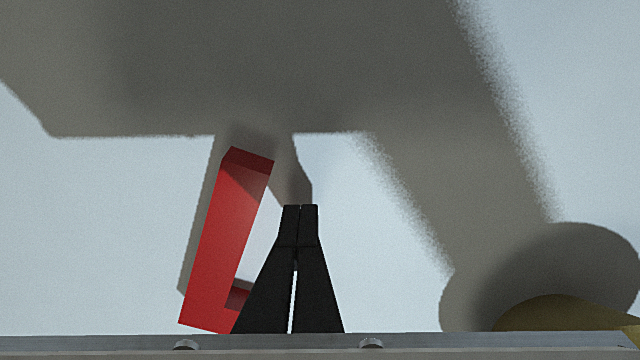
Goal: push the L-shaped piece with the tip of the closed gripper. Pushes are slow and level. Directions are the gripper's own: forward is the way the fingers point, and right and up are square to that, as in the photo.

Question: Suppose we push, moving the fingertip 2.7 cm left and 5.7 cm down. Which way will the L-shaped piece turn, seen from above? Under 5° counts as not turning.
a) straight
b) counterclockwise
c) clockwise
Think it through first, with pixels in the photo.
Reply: The push goes from [301, 216] to [247, 323].
In the photo, it goes mostly down.
The center of mass is at [227, 263].
The push's line passes right of the center of mass.
Pushing down, right of the center of mass, turns it clockwise.
Answer: c

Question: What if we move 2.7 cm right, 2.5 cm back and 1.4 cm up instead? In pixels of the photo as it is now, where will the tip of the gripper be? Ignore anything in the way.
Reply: [388, 220]
